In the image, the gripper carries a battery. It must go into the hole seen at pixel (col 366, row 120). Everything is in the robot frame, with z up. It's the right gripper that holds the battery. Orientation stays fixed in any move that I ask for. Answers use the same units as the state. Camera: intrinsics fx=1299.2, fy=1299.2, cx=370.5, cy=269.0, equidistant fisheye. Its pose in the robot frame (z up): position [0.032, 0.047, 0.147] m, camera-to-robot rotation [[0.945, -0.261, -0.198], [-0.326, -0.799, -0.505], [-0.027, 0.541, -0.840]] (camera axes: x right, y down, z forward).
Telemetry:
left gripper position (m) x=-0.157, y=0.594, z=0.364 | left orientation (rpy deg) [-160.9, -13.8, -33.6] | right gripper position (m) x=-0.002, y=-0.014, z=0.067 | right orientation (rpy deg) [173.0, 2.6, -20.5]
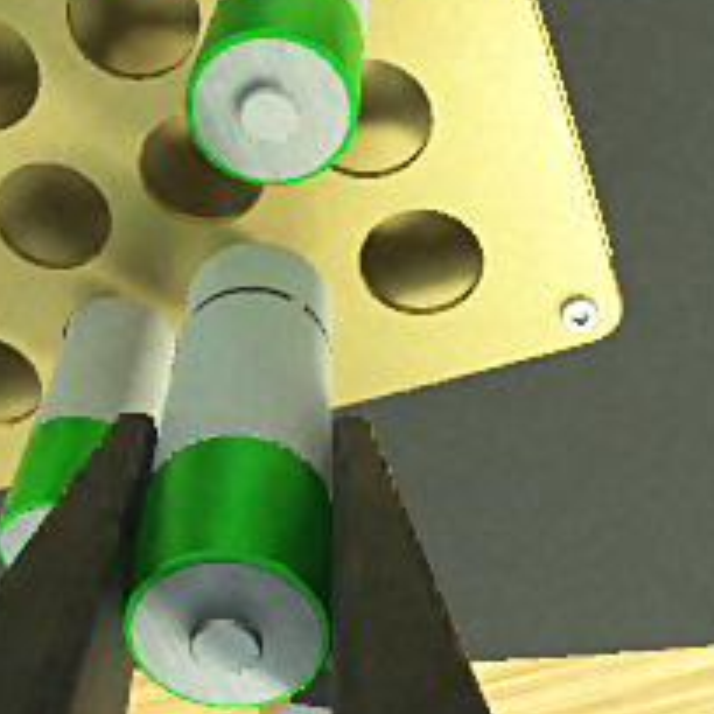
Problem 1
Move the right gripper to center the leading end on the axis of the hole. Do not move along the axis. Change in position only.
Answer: x=0.012, y=0.004, z=0.000
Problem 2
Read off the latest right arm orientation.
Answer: [173.0, 2.6, -20.5]
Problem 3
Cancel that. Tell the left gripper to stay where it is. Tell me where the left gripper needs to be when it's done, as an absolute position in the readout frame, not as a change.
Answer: x=-0.157, y=0.594, z=0.364
